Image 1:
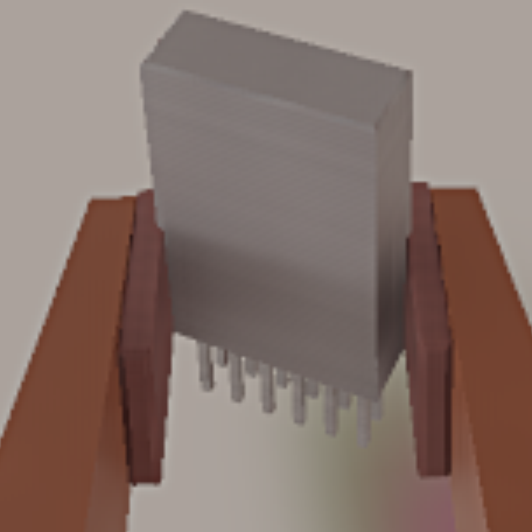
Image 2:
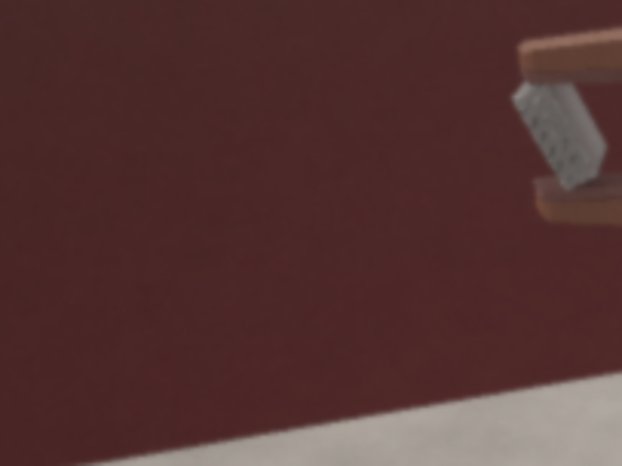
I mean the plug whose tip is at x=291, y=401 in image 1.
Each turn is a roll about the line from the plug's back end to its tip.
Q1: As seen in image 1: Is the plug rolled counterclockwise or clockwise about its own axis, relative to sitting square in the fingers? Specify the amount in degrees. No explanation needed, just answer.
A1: 25° clockwise
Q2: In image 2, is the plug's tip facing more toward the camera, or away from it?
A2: toward
